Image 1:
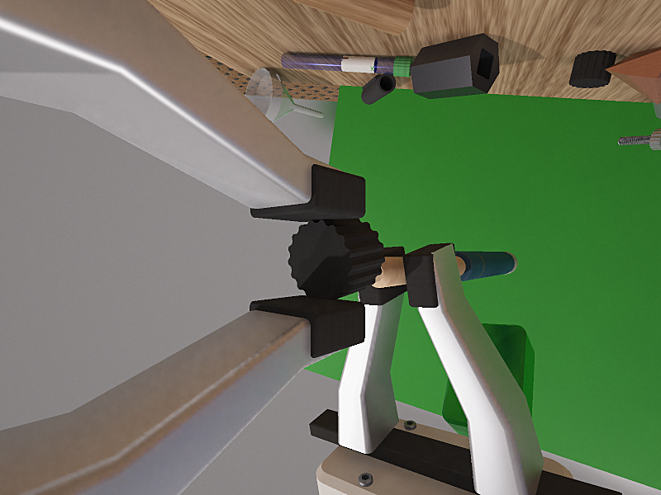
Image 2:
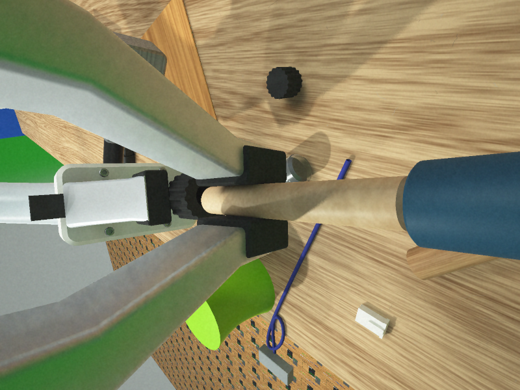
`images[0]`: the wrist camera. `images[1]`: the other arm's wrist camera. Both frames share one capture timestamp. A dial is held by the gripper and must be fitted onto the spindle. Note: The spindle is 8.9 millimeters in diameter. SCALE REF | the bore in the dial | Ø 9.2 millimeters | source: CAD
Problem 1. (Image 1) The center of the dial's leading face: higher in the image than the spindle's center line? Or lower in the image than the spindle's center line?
Higher

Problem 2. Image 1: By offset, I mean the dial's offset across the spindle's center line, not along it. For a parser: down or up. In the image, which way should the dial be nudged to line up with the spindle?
down

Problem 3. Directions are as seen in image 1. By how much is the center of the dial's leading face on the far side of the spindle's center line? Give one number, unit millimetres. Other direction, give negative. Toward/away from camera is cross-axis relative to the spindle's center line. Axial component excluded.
-1

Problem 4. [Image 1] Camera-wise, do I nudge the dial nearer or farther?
farther

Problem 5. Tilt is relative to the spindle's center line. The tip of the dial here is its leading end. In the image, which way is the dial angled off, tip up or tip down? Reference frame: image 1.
Tip up

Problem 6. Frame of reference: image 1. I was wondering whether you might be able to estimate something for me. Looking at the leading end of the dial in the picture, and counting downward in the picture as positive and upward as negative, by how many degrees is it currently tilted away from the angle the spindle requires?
-7°
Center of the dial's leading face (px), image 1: (352, 254)
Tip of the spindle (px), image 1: (375, 272)
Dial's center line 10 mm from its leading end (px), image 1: (328, 259)
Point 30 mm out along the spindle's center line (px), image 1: (304, 278)
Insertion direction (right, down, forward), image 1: [0.62, 0.01, 0.78]
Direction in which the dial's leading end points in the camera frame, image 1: [0.62, -0.10, 0.78]
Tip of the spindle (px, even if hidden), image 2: (210, 200)
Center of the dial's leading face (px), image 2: (206, 195)
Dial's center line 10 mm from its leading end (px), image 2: (192, 195)
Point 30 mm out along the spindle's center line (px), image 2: (175, 199)
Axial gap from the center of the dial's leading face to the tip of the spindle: 13 mm
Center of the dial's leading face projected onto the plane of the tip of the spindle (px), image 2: (224, 195)
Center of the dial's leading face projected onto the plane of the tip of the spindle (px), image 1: (378, 254)

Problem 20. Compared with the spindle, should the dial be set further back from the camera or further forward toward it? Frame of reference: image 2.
Further forward

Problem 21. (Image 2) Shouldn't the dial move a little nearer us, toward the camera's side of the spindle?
Yes
